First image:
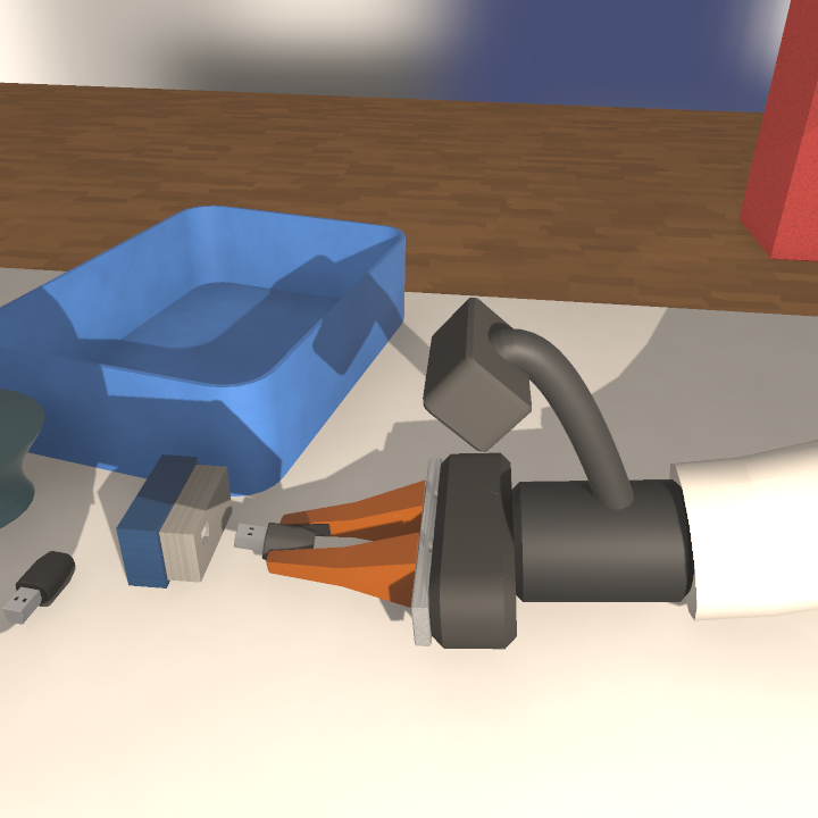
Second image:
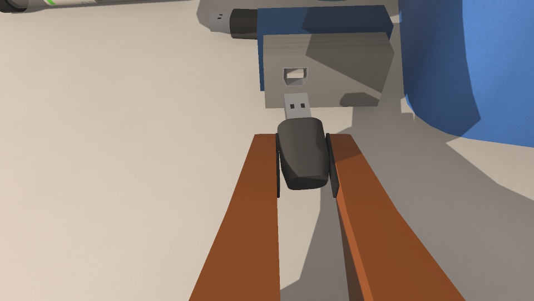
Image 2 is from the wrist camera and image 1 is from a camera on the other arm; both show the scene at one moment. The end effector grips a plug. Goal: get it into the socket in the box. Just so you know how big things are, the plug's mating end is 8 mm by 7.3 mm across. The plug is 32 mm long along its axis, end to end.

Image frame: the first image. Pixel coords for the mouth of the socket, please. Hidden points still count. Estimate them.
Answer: (205, 533)
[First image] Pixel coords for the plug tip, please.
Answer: (236, 536)
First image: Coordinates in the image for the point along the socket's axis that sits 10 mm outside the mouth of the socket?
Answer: (229, 535)
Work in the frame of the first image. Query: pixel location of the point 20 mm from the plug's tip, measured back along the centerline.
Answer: (284, 543)
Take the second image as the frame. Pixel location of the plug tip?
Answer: (294, 99)
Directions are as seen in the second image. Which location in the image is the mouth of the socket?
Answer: (295, 77)
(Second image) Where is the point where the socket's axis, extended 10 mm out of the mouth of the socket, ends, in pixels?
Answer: (296, 94)
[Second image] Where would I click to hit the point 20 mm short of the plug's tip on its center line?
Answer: (302, 148)
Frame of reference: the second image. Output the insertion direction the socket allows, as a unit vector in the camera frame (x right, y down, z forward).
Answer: [0.00, -0.78, 0.63]
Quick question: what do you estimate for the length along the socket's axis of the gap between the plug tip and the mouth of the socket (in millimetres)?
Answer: 13.3
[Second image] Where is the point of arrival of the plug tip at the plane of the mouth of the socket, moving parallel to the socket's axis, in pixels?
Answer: (292, 75)
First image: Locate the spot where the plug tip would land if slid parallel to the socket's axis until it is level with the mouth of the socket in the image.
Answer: (204, 533)
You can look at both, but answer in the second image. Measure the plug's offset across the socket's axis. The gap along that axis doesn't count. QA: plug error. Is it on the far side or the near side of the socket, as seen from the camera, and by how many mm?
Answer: Near side, 0.8 mm
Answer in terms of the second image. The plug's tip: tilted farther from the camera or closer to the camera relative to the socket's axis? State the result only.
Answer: closer
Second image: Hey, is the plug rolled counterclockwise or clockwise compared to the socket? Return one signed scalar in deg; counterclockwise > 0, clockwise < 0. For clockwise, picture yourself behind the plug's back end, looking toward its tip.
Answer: -1
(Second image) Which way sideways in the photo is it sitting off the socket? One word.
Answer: left
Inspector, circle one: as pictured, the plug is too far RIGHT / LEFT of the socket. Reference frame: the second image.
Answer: Left
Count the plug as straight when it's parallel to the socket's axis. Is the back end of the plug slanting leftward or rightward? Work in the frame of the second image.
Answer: It slants rightward.
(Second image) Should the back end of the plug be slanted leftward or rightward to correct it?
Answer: It should be slanted leftward.
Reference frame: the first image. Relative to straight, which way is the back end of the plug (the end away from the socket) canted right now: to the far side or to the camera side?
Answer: Far side
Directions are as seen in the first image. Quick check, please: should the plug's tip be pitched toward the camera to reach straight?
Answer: No
